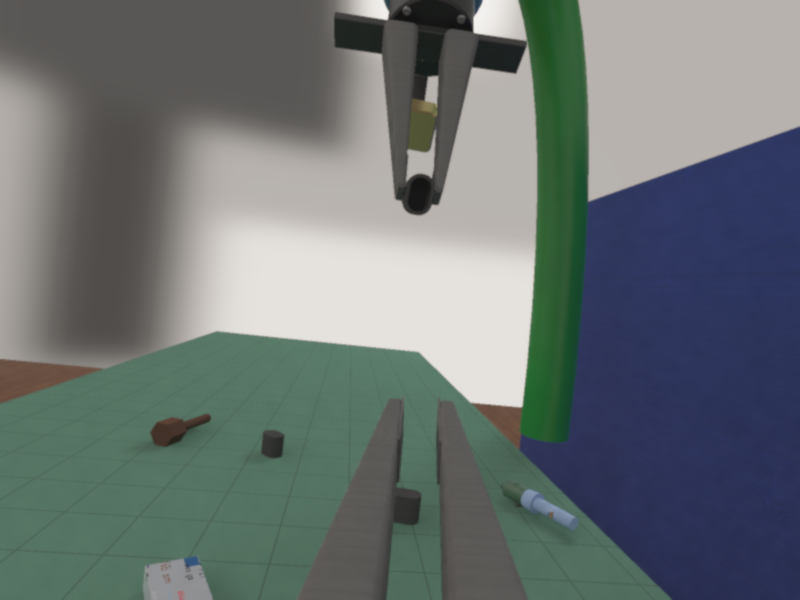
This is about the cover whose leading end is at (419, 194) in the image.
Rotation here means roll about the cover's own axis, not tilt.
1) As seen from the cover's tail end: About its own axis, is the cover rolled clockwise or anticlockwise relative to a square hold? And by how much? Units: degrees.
4.0° anticlockwise
